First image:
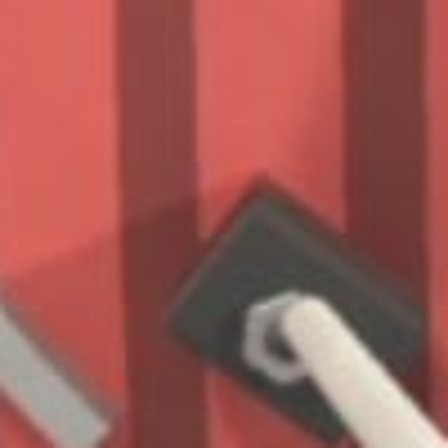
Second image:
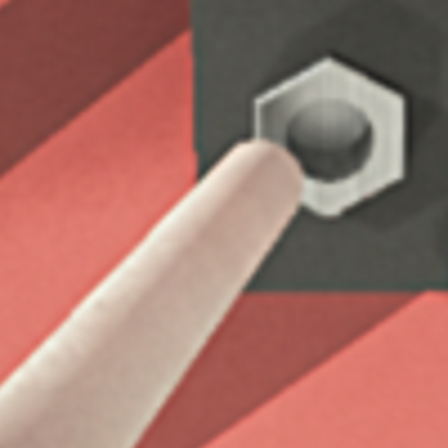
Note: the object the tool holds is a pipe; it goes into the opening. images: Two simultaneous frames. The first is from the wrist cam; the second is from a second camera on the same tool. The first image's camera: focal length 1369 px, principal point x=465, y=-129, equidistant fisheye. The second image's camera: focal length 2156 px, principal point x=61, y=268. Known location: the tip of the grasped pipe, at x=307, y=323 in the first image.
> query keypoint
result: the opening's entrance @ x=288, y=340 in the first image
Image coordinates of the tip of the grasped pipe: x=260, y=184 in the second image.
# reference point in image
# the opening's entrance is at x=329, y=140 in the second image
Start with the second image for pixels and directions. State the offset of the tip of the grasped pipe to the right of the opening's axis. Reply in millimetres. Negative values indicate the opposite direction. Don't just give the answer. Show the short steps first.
Tip at x=260, y=184, opening at x=329, y=140
Gap along the axis ≈ 11.4 mm
Pushed straight in, it lands at x=260, y=152
Its miss has a component of 69.9 px left
Scale that way ≈ 8.46 px/mm
Offset = 69.9 / 8.46 = 8.3 mm
Final answer: -8.3
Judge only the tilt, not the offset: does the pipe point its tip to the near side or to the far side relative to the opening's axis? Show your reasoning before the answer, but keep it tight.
Tip at x=260, y=184
50 mm back along its center line: x=181, y=280
If it were straight, that would be at x=260, y=367
The difference has a component of 85.5 px to the near side
At about 9.91 px/mm, that's 85.5 / 9.91 = 8.6 mm
Its back end leans asin(8.6 / 50) = 10° that way, so its tip points to the far side
Final answer: Far side
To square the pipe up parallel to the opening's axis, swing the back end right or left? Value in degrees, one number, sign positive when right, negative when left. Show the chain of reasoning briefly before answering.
Tip at x=260, y=184
50 mm back along its center line: x=181, y=280
If it were straight, that would be at x=260, y=367
The difference has a component of 73.9 px left
At about 10.82 px/mm, that's 73.9 / 10.82 = 6.8 mm
Its back end leans asin(6.8 / 50) = 8° that way, so its tip points right
Final answer: 8
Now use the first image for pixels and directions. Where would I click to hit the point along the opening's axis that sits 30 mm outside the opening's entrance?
x=285, y=391
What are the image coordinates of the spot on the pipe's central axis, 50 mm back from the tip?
x=375, y=410
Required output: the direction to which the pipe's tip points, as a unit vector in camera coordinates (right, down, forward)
[-0.32, 0.03, 0.95]
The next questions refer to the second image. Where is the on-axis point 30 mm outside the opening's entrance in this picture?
x=338, y=231
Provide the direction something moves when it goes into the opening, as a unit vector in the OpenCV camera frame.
[0.08, -0.38, 0.92]
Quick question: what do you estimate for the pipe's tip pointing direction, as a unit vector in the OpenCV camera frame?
[0.23, -0.21, 0.95]
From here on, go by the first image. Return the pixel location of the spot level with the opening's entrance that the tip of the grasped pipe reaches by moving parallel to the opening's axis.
x=307, y=306
